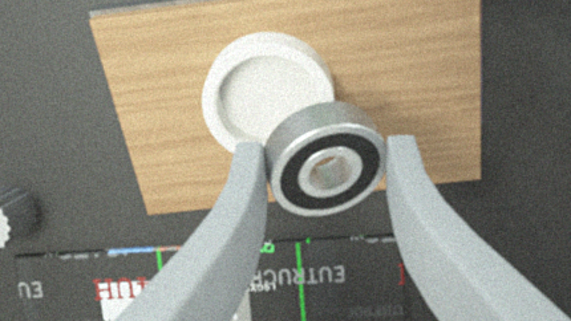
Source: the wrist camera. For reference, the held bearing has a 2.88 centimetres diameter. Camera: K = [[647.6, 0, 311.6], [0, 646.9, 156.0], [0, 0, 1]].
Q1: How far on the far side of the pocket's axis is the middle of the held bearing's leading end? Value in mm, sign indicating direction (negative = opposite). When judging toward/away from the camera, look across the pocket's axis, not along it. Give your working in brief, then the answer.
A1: Leading end at (320, 149), pocket at (268, 107)
Gap along the axis ≈ 26.2 mm
Pushed straight in, it lands at (318, 104)
Its miss has a component of 6.0 px towards the camera
Scale that way ≈ 3.28 px/mm
Offset = 6.0 / 3.28 = 1.8 mm
Answer: -1.8
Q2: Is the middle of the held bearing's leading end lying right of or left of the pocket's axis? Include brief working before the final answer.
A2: Leading end at (320, 149), pocket at (268, 107)
Gap along the axis ≈ 26.2 mm
Pushed straight in, it lands at (318, 104)
Its miss has a component of 50.0 px right
Scale that way ≈ 3.61 px/mm
Offset = 50.0 / 3.61 = 13.9 mm
Answer: Right
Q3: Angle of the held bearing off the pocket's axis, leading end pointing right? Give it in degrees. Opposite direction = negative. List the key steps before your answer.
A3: Leading end at (320, 149)
10 mm back along its center line: (332, 177)
If it were straight, that would be at (320, 170)
The difference has a component of 12.7 px right
At about 4.35 px/mm, that's 12.7 / 4.35 = 2.9 mm
Its back end leans asin(2.9 / 10) = 17° that way, so its leading end points left
Answer: -17
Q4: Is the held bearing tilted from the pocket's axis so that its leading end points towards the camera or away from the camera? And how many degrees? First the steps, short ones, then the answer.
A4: Leading end at (320, 149)
10 mm back along its center line: (332, 177)
If it were straight, that would be at (320, 170)
The difference has a component of 7.8 px away from the camera
At about 3.74 px/mm, that's 7.8 / 3.74 = 2.1 mm
Its back end leans asin(2.1 / 10) = 12° that way, so its leading end points towards the camera
Answer: Towards, 12°
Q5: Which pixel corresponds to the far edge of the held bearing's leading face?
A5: (312, 191)
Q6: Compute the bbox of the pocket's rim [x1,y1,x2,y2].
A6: [216, 57, 320, 152]
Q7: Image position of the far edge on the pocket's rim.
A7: (267, 152)
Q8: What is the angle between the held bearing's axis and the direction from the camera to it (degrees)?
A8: 45°
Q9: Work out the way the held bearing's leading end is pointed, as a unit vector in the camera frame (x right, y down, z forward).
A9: [-0.28, -0.65, 0.70]
